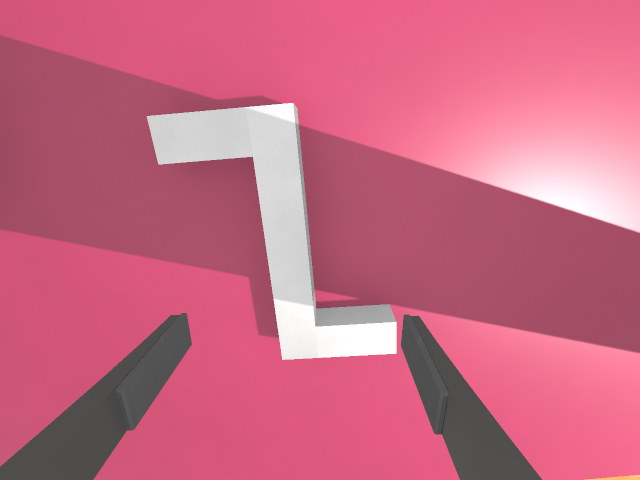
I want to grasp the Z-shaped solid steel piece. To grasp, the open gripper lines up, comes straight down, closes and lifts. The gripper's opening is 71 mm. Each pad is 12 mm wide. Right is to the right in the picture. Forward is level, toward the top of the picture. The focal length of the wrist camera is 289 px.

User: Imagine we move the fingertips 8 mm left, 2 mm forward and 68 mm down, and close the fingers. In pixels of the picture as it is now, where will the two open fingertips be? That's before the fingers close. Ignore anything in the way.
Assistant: (229, 252) and (356, 252)

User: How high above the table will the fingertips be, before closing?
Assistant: 10 mm

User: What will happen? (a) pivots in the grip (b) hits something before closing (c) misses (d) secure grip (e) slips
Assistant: d

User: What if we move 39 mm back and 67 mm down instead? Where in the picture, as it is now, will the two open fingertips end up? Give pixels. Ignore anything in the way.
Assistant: (248, 318) and (367, 318)

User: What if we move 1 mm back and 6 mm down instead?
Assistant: (199, 320) and (398, 321)
